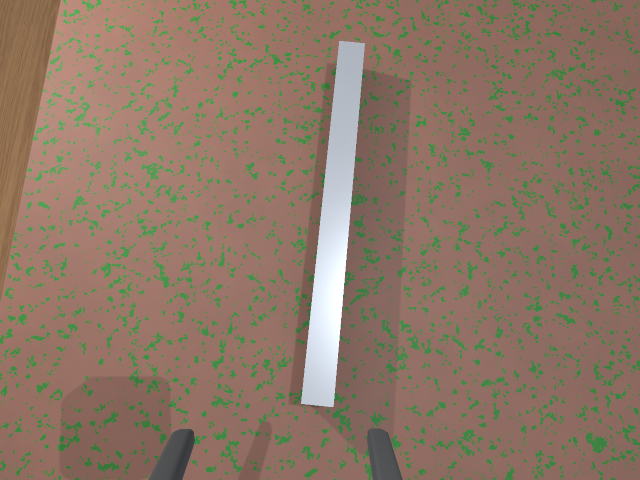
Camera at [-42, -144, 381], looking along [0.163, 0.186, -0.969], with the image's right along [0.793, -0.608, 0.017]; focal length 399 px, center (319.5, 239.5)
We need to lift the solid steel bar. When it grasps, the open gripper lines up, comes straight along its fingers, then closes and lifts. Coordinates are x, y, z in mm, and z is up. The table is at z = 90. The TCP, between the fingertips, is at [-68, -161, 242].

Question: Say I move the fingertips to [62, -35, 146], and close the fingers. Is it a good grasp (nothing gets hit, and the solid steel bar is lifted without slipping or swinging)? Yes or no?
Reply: No

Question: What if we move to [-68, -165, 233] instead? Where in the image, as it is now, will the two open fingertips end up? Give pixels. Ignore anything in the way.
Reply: [207, 438] and [369, 438]

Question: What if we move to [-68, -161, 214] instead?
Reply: [215, 419] and [357, 419]

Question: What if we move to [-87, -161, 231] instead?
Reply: [155, 464] and [318, 463]

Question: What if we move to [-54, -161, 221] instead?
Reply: [240, 399] and [387, 399]

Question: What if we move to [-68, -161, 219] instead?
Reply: [212, 421] and [359, 421]

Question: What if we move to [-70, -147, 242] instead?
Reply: [164, 404] and [334, 403]

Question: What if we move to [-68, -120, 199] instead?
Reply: [171, 333] and [295, 333]
